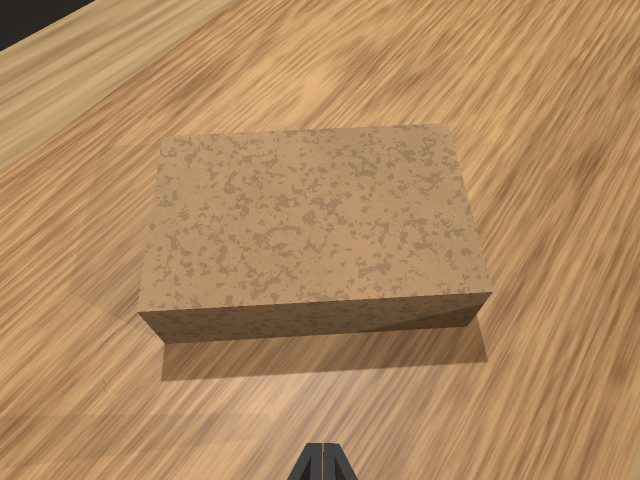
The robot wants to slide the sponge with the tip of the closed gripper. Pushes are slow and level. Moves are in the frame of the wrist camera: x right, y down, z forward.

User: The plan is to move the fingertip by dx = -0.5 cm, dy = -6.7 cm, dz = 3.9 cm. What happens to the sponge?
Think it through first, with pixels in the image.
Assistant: The push goes from (322, 452) to (308, 210).
In the image, it goes mostly up.
The center of mass is at (311, 229).
The push's line passes through the center of mass.
Pushing up, through the center of mass, slides it with almost no turn.
Answer: It slides along with almost no turn.

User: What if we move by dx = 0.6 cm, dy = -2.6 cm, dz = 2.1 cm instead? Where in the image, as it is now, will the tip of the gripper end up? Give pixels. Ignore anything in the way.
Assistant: (341, 337)
